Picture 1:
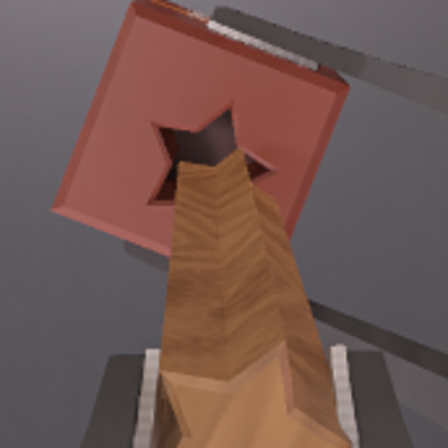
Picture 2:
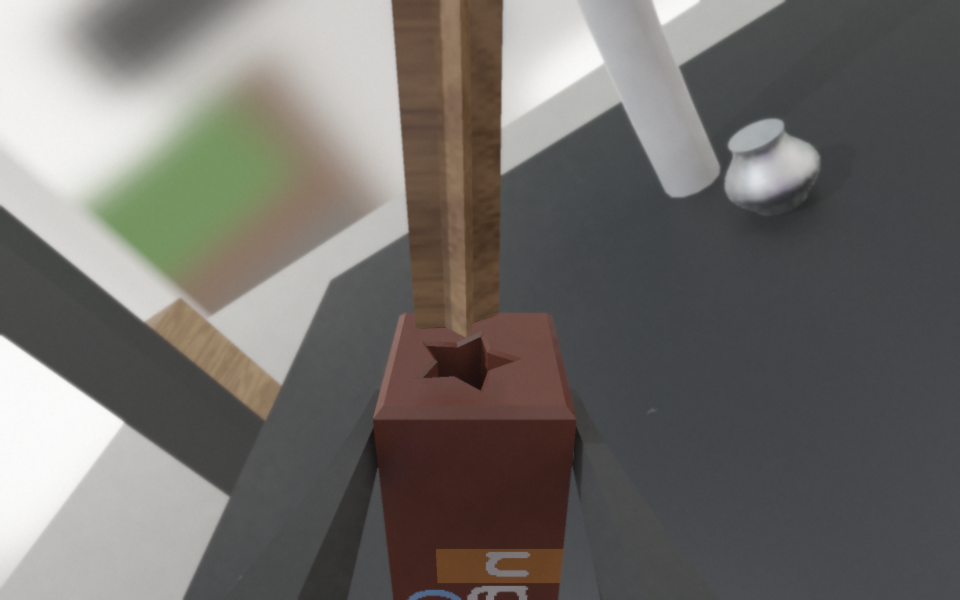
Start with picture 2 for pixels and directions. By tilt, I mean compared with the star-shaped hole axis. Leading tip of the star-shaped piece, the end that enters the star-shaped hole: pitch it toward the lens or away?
Toward the lens
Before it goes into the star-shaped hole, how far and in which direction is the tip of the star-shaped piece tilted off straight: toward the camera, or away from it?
2° away from the camera
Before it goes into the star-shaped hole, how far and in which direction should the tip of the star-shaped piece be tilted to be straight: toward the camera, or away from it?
2° toward the camera
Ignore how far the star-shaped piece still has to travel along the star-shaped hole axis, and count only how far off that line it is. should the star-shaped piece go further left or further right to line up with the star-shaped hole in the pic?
further right
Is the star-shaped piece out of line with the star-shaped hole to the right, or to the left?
left
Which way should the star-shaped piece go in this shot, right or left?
It should go right.
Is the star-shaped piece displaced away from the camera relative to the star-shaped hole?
No
